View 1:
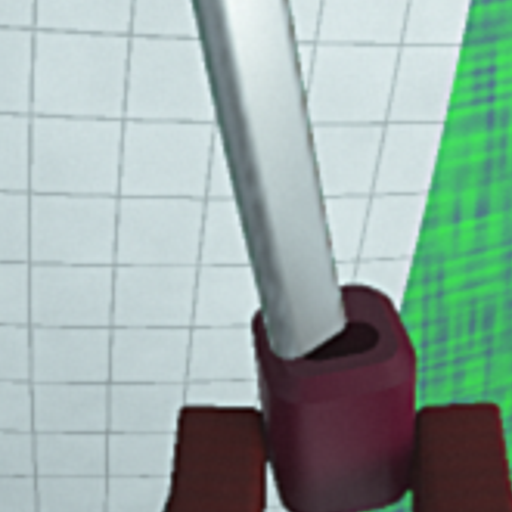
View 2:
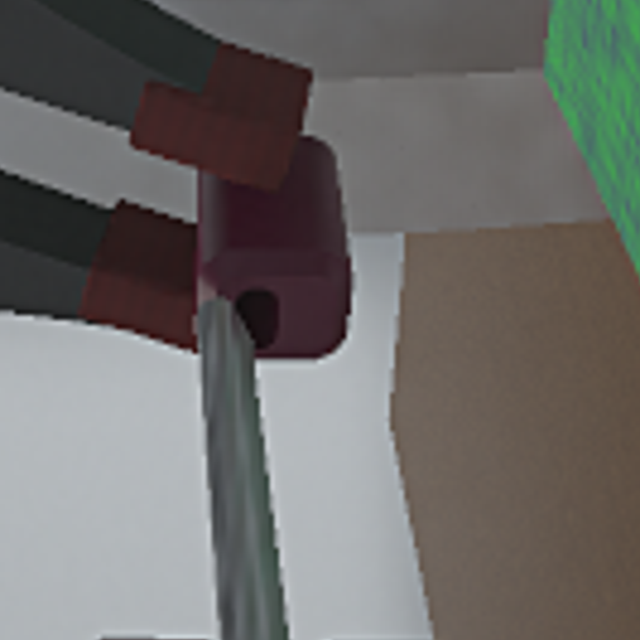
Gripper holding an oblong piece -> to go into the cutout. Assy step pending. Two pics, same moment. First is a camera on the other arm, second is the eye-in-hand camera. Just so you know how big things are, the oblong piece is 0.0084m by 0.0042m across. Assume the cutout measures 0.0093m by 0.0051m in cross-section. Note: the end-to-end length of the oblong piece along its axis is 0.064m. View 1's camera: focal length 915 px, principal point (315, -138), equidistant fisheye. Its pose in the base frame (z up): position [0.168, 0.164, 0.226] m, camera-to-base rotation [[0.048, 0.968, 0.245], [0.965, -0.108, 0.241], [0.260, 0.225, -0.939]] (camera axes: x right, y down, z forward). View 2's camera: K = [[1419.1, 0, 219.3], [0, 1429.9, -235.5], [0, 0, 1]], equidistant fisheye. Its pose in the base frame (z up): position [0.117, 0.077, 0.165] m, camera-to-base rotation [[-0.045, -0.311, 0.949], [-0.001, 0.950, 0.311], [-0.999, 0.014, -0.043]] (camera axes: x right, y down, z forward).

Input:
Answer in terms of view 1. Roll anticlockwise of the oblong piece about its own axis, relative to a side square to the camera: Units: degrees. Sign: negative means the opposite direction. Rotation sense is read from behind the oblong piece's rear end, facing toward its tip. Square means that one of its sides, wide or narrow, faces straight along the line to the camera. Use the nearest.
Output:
30
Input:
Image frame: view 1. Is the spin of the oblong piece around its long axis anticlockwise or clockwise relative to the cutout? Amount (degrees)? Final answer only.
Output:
anticlockwise, 26 degrees
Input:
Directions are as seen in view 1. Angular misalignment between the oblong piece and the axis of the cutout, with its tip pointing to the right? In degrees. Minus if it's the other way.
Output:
6
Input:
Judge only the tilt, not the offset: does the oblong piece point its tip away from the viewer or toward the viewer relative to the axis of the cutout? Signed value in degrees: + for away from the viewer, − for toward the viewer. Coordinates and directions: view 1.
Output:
-1
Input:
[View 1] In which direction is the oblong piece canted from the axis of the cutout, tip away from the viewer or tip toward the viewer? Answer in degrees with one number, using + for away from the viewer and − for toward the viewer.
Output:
-1
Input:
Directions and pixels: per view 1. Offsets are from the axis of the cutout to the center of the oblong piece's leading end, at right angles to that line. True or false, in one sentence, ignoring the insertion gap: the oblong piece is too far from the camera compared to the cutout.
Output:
False, it is not too far from the camera.
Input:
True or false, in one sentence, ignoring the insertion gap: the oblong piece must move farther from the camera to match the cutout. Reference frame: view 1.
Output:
True, it must move farther from the camera.
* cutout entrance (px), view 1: (337, 340)
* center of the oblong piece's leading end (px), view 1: (308, 333)
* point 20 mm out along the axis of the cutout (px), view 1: (331, 197)
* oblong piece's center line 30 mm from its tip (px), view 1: (256, 78)
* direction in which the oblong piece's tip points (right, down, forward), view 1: [0.14, 0.96, 0.26]
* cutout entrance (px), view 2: (256, 319)
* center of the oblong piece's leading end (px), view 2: (224, 328)
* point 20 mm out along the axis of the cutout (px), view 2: (262, 445)
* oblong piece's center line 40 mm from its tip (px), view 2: (250, 595)
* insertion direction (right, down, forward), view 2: [-0.01, -0.31, 0.95]
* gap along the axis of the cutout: 6.0 mm
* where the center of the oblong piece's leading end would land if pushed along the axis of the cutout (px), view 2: (223, 293)
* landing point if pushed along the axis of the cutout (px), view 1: (310, 371)
